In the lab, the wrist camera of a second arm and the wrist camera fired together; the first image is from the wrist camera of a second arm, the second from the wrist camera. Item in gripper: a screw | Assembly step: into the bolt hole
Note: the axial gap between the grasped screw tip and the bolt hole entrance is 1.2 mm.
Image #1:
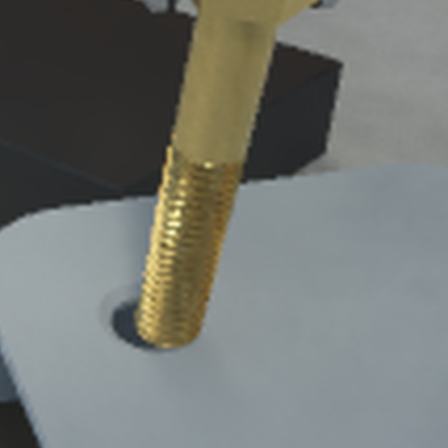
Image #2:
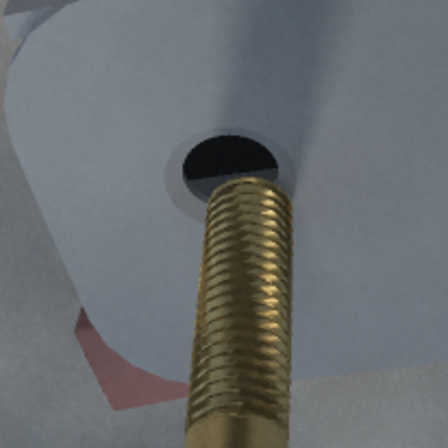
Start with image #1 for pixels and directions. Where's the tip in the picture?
(167, 326)

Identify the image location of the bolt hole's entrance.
(148, 317)

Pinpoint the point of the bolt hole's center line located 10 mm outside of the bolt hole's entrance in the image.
(160, 266)

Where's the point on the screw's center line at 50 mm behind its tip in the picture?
(236, 23)

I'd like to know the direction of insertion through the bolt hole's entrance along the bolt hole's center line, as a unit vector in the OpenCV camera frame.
[-0.07, 0.64, 0.76]

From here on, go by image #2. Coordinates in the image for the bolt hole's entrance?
(230, 180)

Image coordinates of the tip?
(250, 207)

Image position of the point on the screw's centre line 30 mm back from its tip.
(237, 421)

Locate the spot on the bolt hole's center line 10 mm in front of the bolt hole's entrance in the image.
(227, 242)

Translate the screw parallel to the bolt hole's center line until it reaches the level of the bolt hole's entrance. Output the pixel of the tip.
(250, 200)

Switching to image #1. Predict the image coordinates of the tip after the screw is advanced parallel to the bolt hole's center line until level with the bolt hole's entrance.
(166, 331)

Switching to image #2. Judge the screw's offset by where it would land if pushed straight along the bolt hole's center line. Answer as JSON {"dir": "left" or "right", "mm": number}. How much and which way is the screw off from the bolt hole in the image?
{"dir": "right", "mm": 2.3}

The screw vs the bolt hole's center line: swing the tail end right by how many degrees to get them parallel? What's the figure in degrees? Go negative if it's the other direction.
1.2

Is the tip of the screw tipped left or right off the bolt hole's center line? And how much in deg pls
Right, 1.2°

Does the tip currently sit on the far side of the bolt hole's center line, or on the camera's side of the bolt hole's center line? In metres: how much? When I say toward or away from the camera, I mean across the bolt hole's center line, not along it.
Far side, 0.0030 m

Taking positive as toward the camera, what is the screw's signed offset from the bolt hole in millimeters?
-3.0 mm
